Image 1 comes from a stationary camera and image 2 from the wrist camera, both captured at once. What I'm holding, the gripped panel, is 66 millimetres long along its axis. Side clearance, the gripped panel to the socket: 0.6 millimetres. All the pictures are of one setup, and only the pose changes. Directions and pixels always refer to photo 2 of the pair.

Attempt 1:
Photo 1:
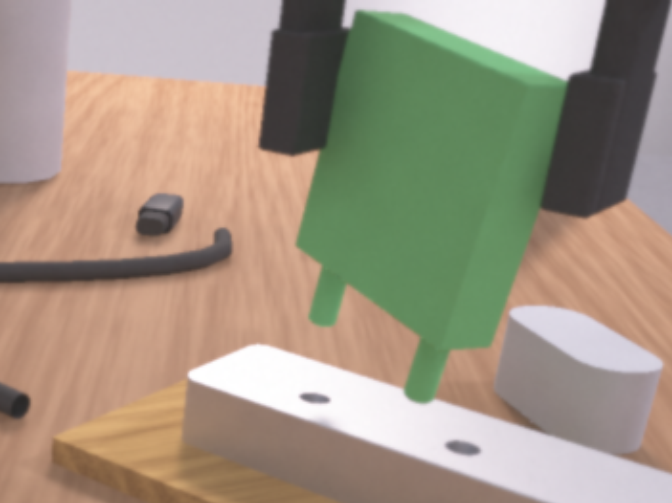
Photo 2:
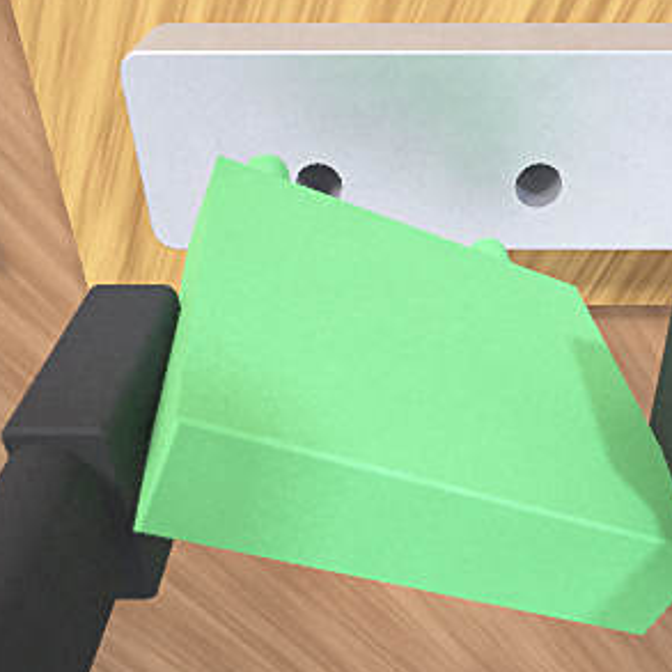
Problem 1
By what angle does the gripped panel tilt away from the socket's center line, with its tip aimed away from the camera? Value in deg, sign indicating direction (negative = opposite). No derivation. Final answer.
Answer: 0

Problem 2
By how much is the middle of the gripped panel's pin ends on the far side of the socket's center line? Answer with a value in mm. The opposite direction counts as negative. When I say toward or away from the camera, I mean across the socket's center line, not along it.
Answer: -0.1

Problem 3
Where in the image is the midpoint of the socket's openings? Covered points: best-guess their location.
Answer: (428,185)

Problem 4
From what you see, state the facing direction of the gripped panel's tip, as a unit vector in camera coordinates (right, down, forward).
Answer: [-0.13, -0.60, 0.79]

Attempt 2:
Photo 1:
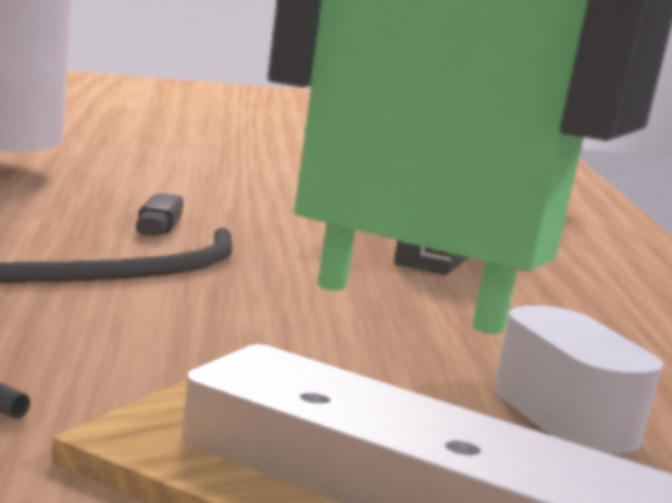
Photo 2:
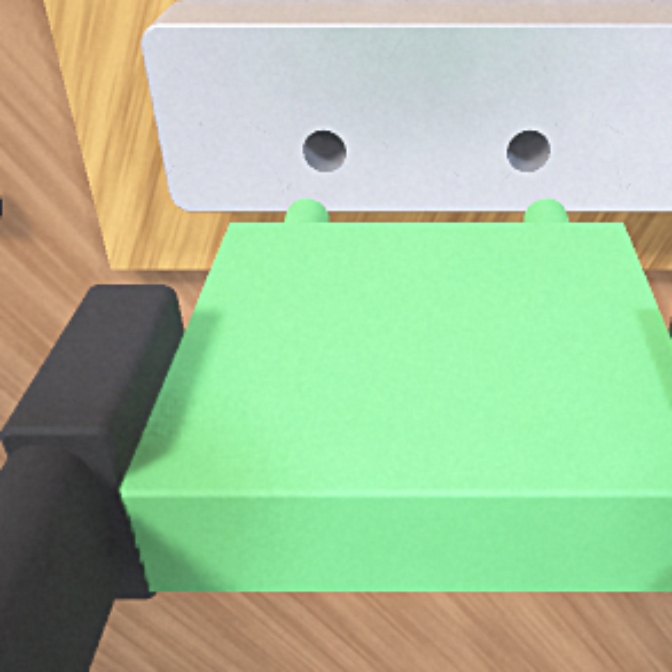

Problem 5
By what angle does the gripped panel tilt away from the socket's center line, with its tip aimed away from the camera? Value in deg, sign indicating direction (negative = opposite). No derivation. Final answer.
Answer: 0

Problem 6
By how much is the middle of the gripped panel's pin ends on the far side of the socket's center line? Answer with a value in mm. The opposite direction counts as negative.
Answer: 0.0

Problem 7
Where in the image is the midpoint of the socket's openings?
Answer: (426,151)

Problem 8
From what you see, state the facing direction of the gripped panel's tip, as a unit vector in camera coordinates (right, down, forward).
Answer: [0.00, -0.61, 0.80]
